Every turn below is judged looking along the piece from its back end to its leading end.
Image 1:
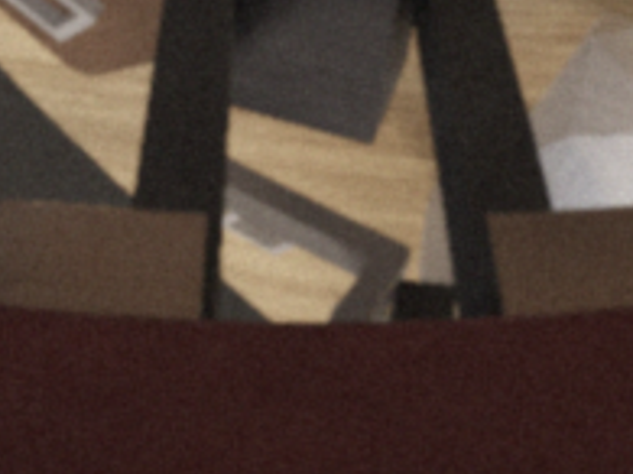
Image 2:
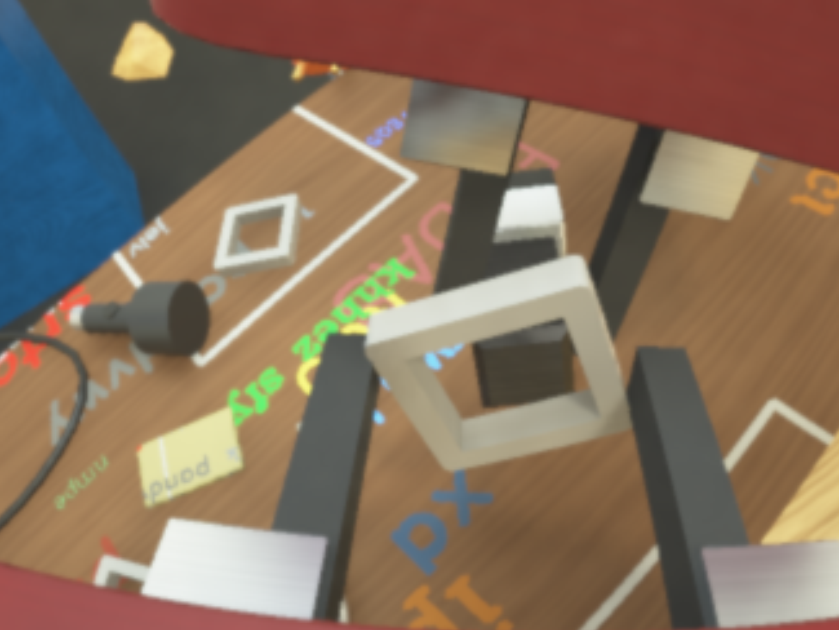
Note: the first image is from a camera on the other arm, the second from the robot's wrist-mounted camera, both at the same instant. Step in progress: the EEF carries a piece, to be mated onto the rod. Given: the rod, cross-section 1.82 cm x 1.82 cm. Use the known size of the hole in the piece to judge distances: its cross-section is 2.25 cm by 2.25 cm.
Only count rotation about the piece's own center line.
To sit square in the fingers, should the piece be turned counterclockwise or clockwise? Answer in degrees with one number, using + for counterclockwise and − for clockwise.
-23.1
